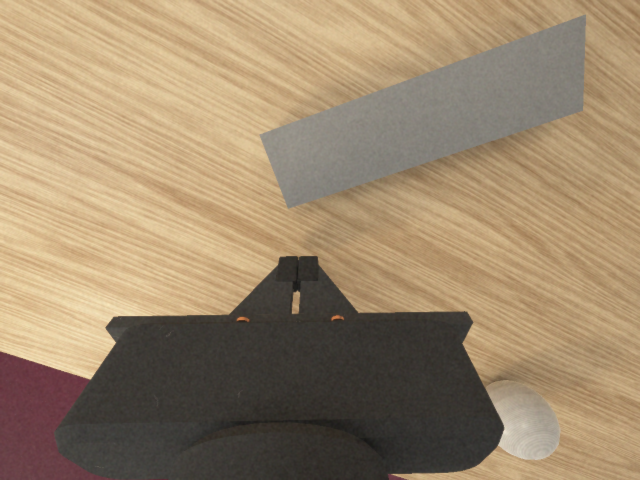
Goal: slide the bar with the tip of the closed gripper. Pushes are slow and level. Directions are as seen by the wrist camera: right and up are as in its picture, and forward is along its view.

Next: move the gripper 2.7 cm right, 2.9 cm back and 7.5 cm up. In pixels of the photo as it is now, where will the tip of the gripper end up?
[356, 94]

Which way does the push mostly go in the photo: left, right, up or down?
up

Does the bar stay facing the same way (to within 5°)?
No

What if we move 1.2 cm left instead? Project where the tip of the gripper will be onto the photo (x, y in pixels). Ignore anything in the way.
[277, 261]
